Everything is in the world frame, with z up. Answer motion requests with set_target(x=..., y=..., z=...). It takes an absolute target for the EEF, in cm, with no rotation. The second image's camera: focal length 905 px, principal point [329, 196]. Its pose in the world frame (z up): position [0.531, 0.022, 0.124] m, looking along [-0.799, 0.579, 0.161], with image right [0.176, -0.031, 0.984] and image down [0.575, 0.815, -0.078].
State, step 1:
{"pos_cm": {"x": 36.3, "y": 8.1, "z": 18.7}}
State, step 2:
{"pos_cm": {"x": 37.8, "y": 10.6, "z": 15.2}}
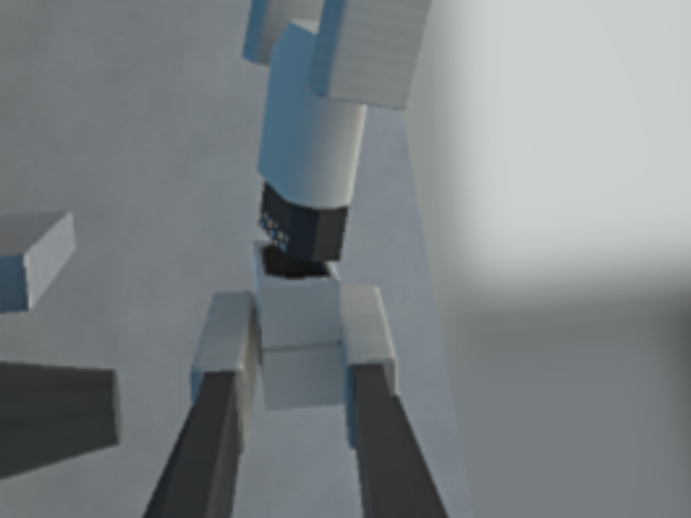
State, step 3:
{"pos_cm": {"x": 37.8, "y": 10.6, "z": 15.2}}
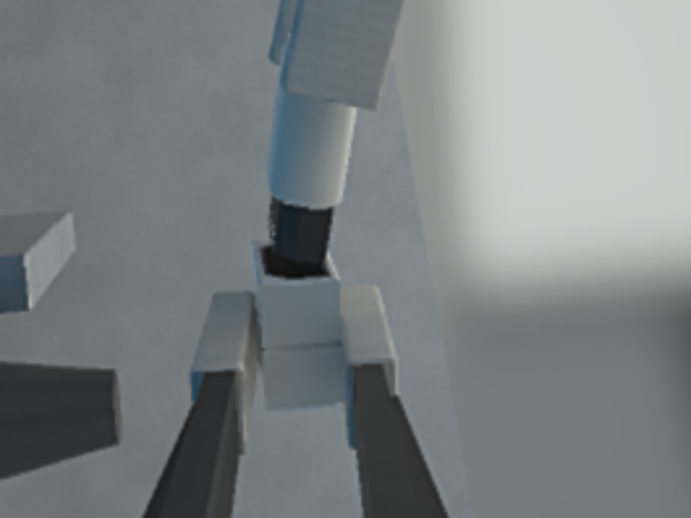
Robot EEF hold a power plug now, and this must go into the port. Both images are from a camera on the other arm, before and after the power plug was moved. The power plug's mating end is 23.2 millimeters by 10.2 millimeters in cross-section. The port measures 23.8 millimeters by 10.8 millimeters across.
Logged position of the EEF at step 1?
{"x": 36.3, "y": 8.1, "z": 18.7}
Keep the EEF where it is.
set_target(x=37.8, y=10.6, z=15.2)
